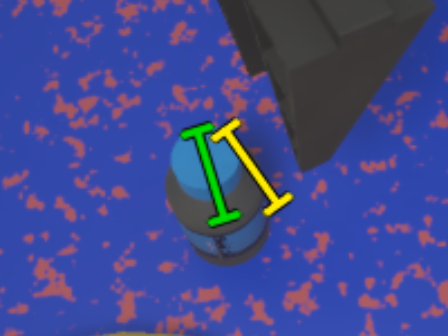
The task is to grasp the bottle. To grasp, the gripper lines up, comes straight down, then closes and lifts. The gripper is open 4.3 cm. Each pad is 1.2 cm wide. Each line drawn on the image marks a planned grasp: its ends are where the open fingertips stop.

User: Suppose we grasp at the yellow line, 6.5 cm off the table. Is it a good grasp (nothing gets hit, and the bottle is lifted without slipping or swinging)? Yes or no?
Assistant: No
